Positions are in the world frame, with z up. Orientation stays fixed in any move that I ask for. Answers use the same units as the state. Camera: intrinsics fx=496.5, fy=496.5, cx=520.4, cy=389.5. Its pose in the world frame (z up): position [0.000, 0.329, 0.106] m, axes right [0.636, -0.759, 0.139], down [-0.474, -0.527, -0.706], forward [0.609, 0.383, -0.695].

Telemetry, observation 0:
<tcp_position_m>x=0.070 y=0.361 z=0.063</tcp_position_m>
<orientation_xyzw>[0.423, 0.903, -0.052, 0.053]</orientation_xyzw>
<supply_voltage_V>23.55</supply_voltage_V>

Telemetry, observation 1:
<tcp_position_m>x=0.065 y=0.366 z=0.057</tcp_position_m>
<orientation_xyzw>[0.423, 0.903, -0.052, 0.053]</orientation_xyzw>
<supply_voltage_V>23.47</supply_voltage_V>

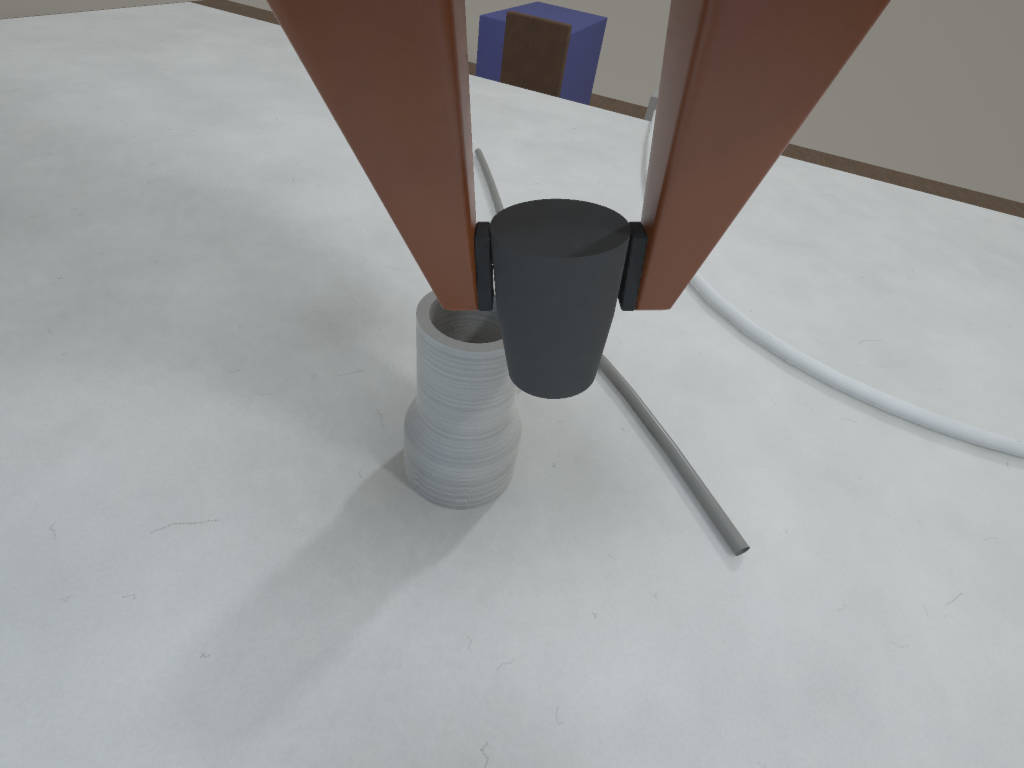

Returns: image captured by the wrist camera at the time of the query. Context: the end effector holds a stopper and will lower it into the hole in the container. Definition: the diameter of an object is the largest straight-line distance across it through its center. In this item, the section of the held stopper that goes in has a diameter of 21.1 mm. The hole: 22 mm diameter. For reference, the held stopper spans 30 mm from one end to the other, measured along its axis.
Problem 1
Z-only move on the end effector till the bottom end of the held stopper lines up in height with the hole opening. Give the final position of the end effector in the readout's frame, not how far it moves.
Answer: x=0.065 y=0.366 z=0.048
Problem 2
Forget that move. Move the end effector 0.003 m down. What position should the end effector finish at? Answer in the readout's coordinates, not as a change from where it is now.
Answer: x=0.065 y=0.366 z=0.054
